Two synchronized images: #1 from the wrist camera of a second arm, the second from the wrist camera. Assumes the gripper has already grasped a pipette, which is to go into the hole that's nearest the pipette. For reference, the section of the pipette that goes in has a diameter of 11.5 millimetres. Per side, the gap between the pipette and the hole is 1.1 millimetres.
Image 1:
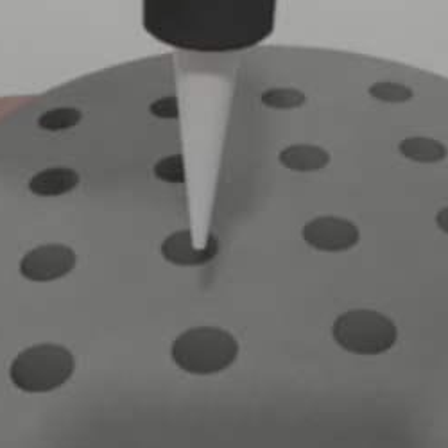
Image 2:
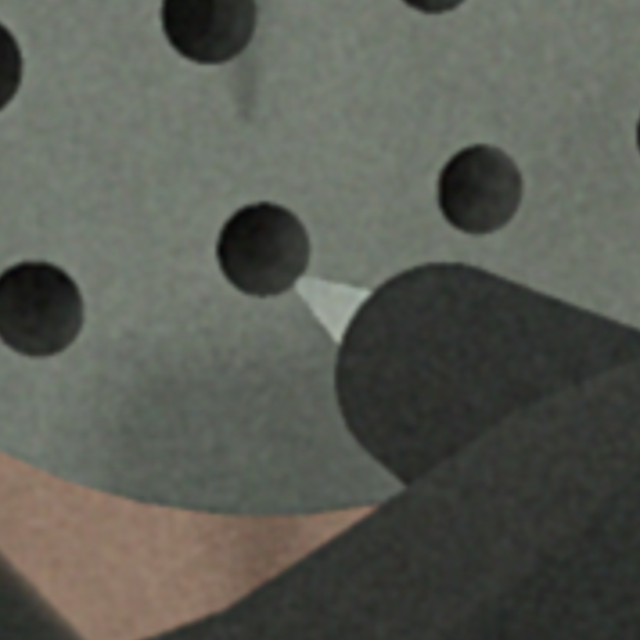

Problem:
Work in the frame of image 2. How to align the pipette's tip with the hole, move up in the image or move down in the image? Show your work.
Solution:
Tip at [305, 285], hole at [263, 250]
Gap along the axis ≈ 26.5 mm
Pushed straight in, it lands at [265, 243]
Its miss has a component of 6.6 px up in the image
Scale that way ≈ 6.98 px/mm
Offset = 6.6 / 6.98 = 0.9 mm
Answer: down
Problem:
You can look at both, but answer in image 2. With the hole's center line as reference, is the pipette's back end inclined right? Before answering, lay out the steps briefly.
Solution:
Tip at [305, 285]
50 mm back along its center line: [469, 388]
If it were straight, that would be at [433, 413]
The difference has a component of 38.5 px right
At about 11.06 px/mm, that's 38.5 / 11.06 = 3.5 mm
Its back end leans asin(3.5 / 50) = 4° that way, so its tip points left
Answer: yes
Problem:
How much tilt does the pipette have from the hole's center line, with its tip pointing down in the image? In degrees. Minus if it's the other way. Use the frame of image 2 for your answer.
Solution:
2
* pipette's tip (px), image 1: [199, 245]
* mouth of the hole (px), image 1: [204, 349]
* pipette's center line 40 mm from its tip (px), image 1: [207, 43]
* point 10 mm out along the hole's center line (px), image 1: [201, 314]
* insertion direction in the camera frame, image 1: [-0.03, 0.72, 0.69]
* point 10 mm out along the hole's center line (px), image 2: [277, 265]
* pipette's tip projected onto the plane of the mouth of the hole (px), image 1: [206, 346]
